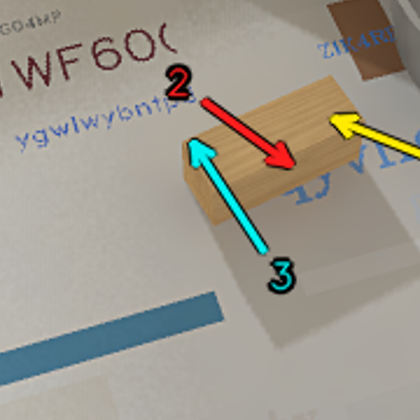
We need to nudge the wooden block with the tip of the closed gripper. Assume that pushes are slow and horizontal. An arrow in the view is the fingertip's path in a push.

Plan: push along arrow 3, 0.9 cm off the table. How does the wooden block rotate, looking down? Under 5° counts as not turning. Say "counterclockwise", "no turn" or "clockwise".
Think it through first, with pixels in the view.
The push goes from (263, 250) to (193, 143).
In the view, it goes mostly up.
The center of mass is at (272, 149). Projected to the push's height, it's at (272, 155).
The push's line passes left of the center of mass.
Pushing up, left of the center of mass, turns it clockwise.
Answer: clockwise
